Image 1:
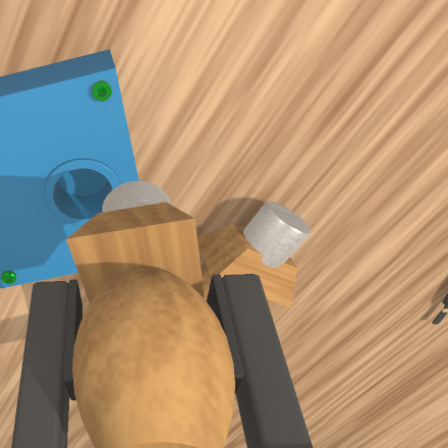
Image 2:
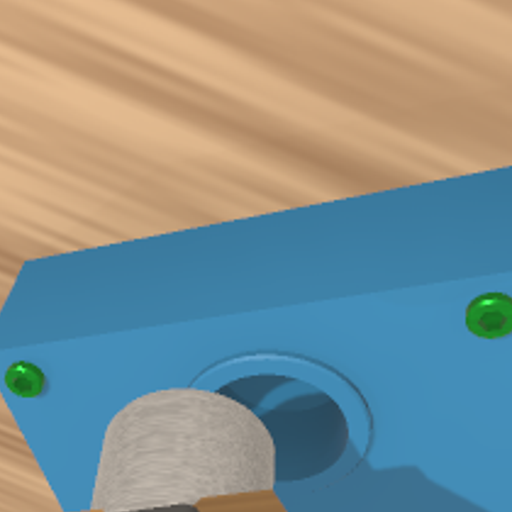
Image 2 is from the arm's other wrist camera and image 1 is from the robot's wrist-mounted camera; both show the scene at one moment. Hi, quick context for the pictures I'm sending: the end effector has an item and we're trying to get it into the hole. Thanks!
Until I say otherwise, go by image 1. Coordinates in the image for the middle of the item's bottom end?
(136, 207)
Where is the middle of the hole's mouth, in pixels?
(83, 194)
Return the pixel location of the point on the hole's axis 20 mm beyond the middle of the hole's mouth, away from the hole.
(84, 229)
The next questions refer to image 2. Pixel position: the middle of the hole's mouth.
(272, 430)
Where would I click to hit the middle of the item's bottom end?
(188, 445)
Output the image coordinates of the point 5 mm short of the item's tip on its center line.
(185, 477)
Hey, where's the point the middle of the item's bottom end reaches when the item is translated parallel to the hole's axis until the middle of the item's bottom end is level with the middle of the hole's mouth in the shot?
(214, 341)
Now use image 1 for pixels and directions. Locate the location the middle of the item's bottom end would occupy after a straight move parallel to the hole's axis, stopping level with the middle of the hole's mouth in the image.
(128, 174)
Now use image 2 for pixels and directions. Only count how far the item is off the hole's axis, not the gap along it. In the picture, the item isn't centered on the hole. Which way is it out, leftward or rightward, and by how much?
Leftward, 10.2 mm
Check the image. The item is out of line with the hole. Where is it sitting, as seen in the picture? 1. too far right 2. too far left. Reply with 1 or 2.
2
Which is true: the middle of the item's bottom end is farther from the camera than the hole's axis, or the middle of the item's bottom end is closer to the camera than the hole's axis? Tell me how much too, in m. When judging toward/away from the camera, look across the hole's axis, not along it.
closer, 0.0142 m
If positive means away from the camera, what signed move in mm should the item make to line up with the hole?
+14.2 mm
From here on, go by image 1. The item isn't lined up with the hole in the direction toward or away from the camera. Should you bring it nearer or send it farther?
Farther
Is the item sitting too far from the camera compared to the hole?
No
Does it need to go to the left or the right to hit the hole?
left
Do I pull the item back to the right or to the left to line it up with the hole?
left
